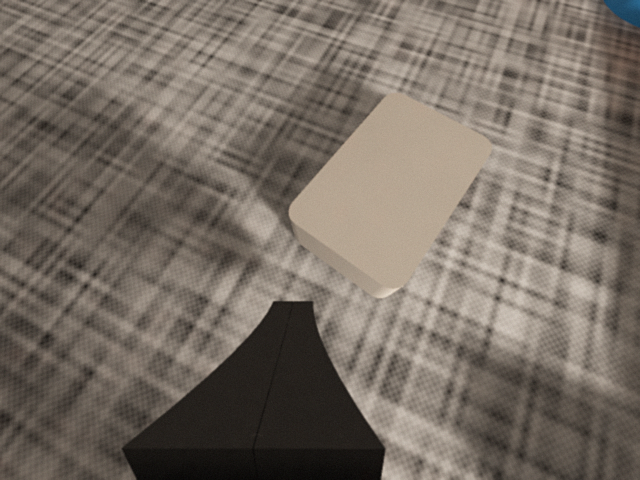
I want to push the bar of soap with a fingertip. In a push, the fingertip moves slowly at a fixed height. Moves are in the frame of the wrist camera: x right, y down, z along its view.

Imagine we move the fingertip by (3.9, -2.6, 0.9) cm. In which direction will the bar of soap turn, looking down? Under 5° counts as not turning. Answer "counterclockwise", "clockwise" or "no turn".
counterclockwise
